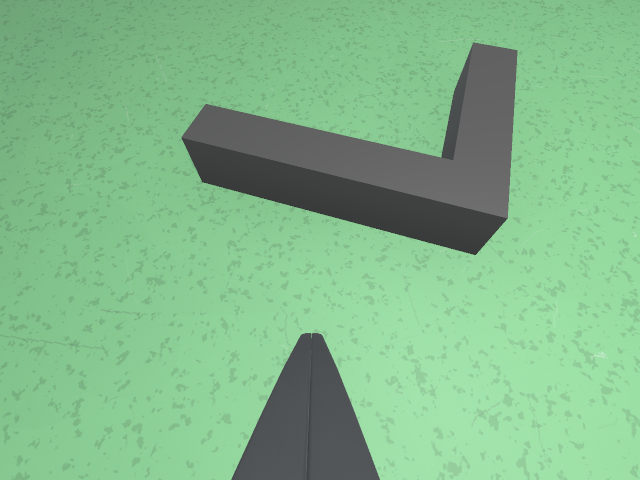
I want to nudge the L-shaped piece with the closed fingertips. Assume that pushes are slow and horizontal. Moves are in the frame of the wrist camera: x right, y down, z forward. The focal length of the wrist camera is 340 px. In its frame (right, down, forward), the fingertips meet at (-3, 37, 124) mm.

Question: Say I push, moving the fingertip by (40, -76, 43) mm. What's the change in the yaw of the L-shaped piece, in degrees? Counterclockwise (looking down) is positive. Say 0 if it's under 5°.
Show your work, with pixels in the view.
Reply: The push goes from (311, 339) to (394, 159).
In the view, it goes mostly up.
The center of mass is at (395, 155).
The push's line passes through the center of mass.
Pushing up, through the center of mass, slides it with almost no turn.
Answer: 0
